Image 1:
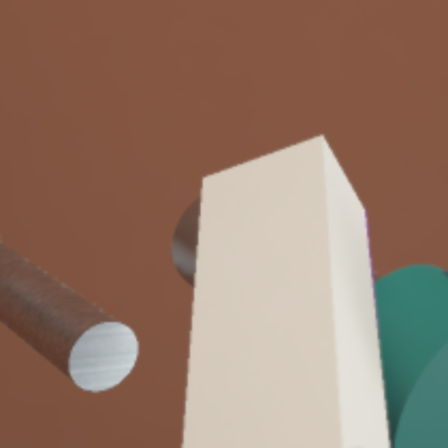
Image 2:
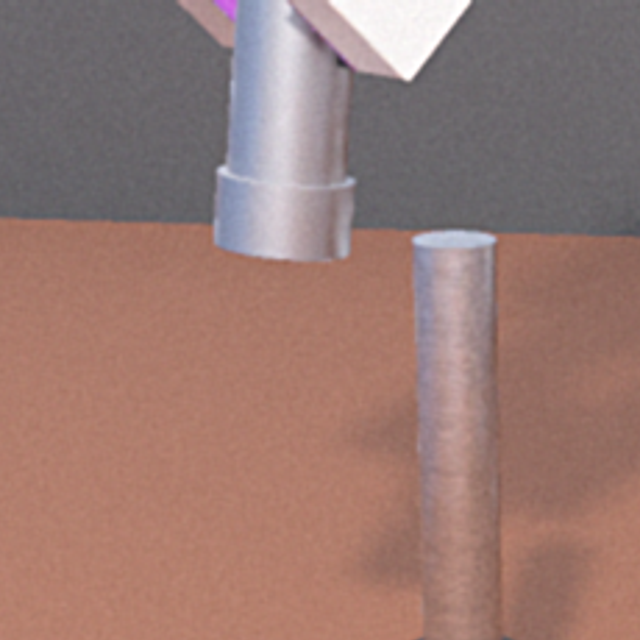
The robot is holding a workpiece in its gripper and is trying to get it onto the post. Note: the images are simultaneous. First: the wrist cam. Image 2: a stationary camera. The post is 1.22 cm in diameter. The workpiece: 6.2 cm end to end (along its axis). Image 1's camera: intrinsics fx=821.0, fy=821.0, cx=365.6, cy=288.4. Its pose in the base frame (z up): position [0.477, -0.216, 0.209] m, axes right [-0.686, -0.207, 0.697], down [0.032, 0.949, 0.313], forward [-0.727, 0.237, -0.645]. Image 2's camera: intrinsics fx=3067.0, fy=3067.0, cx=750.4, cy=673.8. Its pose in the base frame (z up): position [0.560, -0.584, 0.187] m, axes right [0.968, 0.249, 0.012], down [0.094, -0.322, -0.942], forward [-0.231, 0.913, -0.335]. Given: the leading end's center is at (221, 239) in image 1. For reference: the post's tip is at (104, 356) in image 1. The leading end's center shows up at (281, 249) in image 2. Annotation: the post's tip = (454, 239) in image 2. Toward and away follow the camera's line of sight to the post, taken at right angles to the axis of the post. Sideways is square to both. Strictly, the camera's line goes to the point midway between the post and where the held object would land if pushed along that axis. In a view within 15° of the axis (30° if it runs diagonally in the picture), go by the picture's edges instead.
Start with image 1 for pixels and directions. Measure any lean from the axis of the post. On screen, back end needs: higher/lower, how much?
Higher, 6°
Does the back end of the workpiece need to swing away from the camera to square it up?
Yes
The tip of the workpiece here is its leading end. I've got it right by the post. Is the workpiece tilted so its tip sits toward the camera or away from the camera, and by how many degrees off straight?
Tip away from the camera, 2°
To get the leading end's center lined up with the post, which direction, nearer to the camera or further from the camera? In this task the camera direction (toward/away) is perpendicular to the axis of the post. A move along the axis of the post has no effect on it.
Nearer
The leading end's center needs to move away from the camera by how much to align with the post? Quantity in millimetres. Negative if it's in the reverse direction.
-6.4
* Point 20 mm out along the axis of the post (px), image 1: (170, 406)
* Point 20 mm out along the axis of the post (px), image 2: (451, 102)
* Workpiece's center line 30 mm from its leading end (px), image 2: (295, 33)
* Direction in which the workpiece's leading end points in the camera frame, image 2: [-0.11, 0.95, 0.29]
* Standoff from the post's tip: 1.6 mm
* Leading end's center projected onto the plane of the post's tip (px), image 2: (282, 260)
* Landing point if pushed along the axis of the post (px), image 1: (216, 236)
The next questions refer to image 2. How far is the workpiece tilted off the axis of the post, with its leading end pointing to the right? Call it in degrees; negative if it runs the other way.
-6
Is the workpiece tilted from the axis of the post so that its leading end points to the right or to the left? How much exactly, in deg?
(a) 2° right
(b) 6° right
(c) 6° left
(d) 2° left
c
